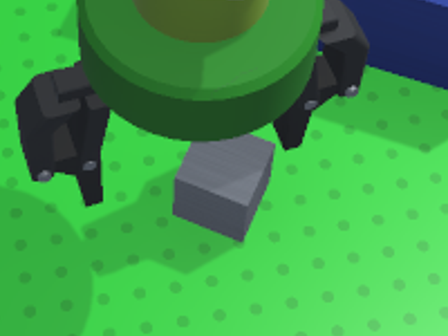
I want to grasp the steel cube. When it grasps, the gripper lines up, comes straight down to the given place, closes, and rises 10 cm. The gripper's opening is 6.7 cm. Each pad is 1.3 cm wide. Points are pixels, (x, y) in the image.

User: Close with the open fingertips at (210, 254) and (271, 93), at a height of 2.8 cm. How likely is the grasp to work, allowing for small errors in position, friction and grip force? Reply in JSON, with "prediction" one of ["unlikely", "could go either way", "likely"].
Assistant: {"prediction": "could go either way"}
